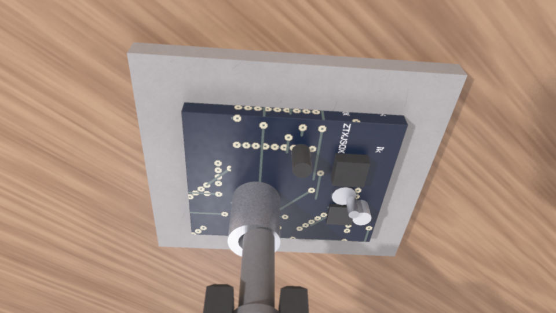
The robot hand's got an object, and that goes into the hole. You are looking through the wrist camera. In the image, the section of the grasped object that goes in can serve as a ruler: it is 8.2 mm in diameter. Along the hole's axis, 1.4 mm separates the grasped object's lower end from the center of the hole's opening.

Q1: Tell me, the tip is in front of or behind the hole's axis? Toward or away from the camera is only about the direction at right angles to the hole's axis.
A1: In front
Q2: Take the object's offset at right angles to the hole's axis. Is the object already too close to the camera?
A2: Yes
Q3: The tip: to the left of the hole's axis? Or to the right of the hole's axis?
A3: Right
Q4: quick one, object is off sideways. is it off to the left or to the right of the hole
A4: to the right
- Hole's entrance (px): [254, 242]
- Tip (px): [259, 238]
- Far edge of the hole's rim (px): [253, 252]
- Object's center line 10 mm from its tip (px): [257, 271]
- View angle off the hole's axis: 50.7 degrees
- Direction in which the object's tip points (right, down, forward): [-0.01, -0.63, 0.78]
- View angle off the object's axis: 50.3 degrees
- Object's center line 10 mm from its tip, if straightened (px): [257, 271]
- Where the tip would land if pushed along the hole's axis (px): [259, 234]
